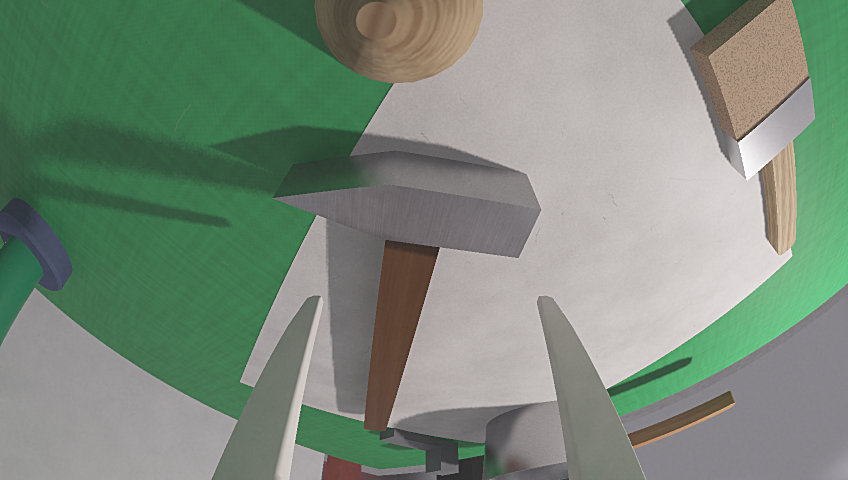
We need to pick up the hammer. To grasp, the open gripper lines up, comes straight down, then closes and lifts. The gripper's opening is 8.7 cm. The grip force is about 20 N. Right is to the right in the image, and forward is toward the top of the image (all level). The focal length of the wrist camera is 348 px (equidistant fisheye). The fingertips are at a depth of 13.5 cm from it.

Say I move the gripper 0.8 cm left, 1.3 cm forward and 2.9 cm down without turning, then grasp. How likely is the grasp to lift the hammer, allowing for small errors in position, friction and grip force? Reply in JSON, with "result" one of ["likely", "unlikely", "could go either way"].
{"result": "could go either way"}

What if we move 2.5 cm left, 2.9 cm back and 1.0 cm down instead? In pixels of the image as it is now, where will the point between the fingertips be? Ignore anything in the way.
[377, 321]

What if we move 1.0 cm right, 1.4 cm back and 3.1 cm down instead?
[449, 267]

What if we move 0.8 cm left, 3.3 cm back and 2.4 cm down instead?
[412, 304]

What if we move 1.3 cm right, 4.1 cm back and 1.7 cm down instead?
[453, 323]

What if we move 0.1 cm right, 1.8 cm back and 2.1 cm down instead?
[432, 289]

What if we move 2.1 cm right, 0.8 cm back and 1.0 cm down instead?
[478, 295]

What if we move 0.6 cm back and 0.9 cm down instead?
[429, 292]
